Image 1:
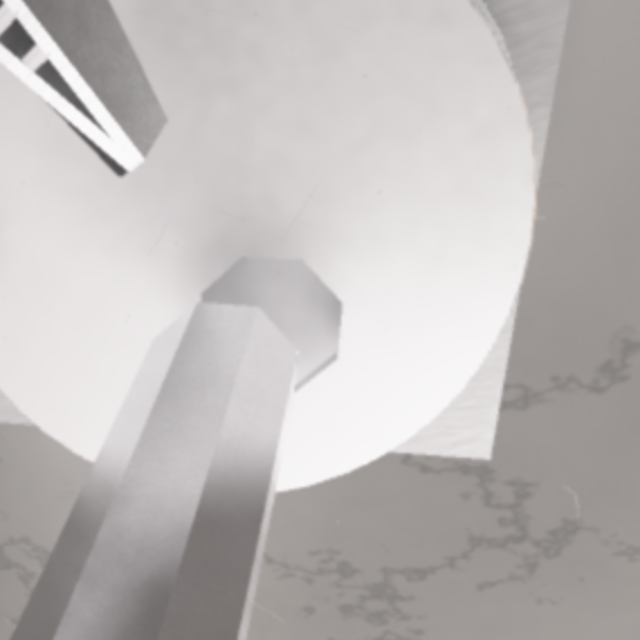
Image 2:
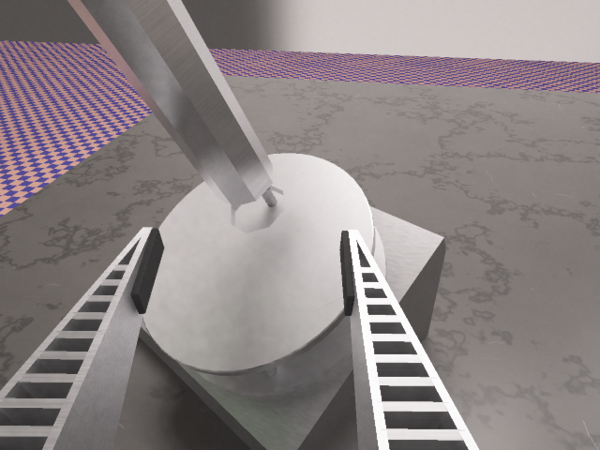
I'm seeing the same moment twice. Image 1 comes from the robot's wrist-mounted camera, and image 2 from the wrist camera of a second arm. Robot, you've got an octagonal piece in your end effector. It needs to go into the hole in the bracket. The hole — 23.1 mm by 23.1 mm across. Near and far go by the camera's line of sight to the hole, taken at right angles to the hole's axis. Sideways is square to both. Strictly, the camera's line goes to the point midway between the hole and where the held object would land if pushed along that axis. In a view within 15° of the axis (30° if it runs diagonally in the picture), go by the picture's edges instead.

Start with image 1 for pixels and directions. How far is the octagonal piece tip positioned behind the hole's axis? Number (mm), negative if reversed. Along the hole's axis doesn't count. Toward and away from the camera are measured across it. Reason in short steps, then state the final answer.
Image 1: tip at [223, 369], hole at [267, 327]
Image 2: tip at [246, 183], hole at [257, 207]
Let g be the gap along the axis, d the offset away from image 1's camera, and s the offset to the right in image 1
s ≈ -4.7 mm
In image 1 it looks 7.6 mm out along the axis: 0.38 g + 0.92 d + 0.03 s = 7.6
In image 2 it looks 9.4 mm out along the axis: 0.71 g + 0.1 d + 0.69 s = 9.4
Solving: g = 17.6 mm, d = 1.1 mm
Final answer: +1.1
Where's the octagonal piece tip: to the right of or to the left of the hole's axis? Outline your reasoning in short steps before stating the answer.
Tip at [223, 369], hole at [267, 327]
Gap along the axis ≈ 17.7 mm
Pushed straight in, it lands at [238, 325]
Its miss has a component of 28.8 px to the left
Scale that way ≈ 6.15 px/mm
Offset = 28.8 / 6.15 = 4.7 mm
Final answer: Left
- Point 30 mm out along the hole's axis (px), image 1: [246, 407]
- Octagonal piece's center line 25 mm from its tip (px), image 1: [198, 445]
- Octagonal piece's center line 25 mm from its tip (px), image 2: [214, 134]
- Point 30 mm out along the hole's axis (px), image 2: [223, 157]
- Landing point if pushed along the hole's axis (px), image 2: [265, 211]
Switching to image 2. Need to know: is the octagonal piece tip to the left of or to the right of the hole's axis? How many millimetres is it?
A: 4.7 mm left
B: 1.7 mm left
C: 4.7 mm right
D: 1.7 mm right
D
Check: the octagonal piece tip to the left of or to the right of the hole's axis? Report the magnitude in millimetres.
1.7 mm right
